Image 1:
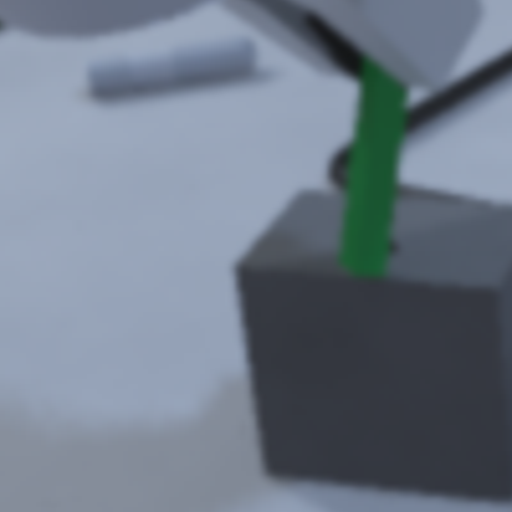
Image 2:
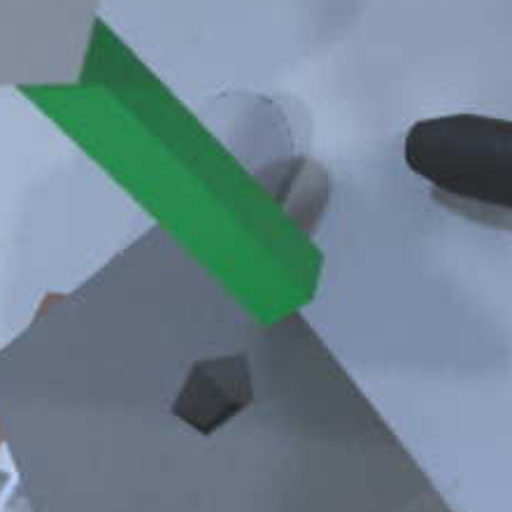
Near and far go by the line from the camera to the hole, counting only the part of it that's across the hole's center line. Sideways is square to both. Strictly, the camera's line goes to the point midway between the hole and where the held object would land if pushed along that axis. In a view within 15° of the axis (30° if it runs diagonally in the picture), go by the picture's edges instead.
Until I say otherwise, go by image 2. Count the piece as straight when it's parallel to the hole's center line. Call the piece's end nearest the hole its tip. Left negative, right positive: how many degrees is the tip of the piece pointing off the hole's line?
4°

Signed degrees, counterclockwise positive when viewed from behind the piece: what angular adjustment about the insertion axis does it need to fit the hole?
+22

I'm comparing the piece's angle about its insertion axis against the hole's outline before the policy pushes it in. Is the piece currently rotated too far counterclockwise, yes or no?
No.

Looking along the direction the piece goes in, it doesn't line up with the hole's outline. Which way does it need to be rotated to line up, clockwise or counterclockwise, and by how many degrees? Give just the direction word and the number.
counterclockwise 22

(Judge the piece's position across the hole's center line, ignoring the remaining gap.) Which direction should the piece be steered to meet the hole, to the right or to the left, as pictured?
It should be steered to the left.

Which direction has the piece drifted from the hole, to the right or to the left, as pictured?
It has drifted to the right.

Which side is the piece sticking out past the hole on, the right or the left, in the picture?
right

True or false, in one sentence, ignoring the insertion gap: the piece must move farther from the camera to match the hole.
False, it must not move farther from the camera.

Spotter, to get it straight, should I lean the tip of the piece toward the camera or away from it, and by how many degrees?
Away from the camera, 11°
